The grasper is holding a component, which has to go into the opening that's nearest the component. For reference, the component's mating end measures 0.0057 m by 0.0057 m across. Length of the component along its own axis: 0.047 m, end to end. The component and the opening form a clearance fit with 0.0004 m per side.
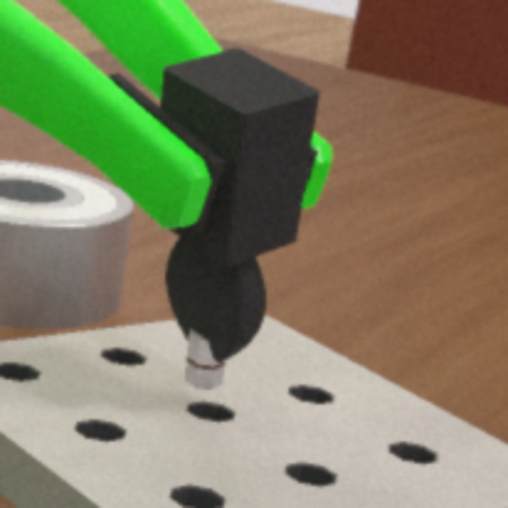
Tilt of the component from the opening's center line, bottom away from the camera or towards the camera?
away

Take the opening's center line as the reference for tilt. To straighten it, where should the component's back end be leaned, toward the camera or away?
It should be leaned away from the camera.

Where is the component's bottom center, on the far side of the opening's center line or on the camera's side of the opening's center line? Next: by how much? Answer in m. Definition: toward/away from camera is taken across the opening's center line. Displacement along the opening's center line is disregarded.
0.0008 m to the far side

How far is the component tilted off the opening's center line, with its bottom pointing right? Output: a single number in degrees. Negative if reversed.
2

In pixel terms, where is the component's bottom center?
[203, 378]

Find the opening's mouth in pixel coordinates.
[211, 411]

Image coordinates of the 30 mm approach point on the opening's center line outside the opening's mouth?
[244, 217]

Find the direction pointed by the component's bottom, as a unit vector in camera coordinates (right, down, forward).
[-0.06, 0.81, 0.59]

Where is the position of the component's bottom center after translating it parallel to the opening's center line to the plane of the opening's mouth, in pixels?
[199, 407]
